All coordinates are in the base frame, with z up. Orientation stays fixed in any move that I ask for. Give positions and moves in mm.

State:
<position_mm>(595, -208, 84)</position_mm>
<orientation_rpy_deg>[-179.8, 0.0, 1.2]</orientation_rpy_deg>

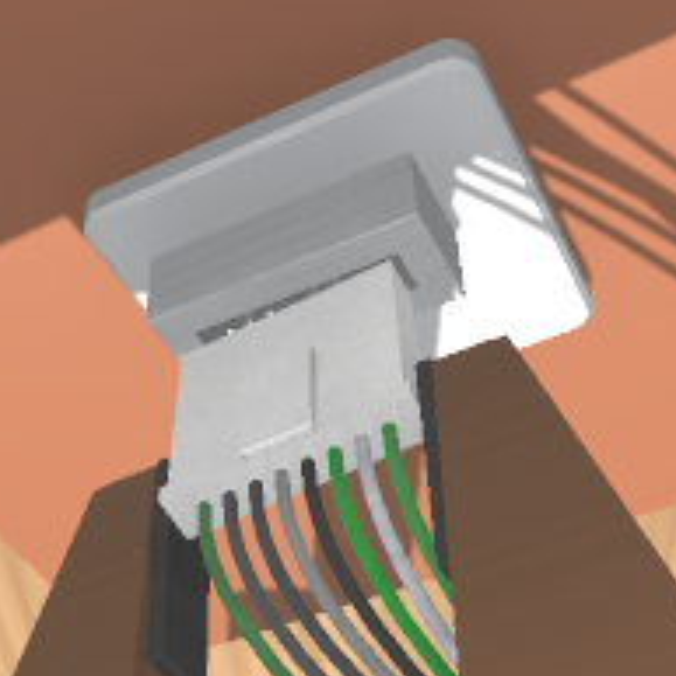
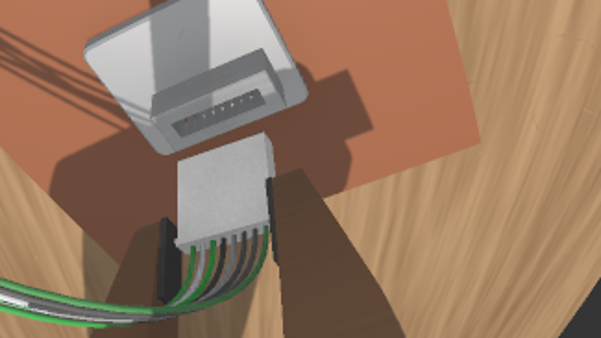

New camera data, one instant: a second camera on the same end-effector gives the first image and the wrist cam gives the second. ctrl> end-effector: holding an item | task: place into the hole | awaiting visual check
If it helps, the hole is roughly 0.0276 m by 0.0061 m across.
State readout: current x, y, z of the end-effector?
(595, -208, 84)
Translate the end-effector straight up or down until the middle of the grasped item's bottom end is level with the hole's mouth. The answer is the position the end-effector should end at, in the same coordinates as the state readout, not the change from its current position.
(595, -208, 75)
